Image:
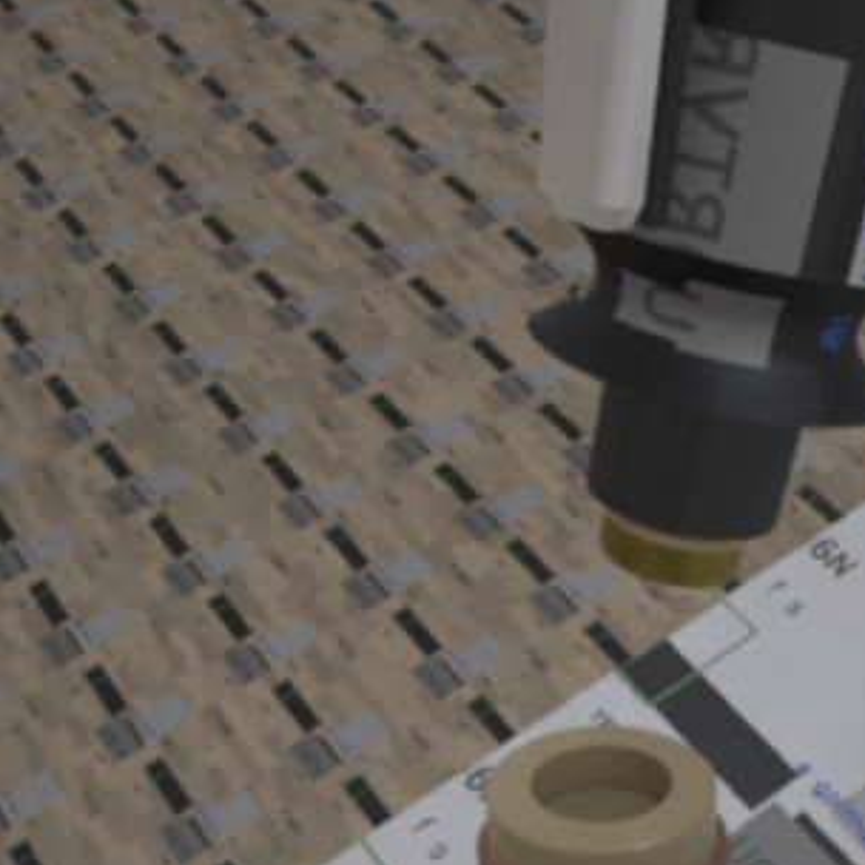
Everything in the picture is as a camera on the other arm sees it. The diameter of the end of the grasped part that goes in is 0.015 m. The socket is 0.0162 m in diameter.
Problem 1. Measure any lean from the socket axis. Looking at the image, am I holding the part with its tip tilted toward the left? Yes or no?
Yes
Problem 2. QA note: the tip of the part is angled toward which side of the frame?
Left
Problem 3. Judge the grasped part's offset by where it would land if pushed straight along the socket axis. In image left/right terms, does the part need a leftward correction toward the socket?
Yes
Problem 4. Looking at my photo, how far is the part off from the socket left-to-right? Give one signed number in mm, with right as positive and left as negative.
+7.6 mm
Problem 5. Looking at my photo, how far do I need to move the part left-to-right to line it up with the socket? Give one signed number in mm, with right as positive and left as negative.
-7.6 mm
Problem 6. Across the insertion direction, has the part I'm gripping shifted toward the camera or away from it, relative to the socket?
It has shifted away from the camera.
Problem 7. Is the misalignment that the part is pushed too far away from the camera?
Yes
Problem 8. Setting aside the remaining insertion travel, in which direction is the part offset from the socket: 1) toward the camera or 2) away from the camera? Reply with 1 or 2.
2
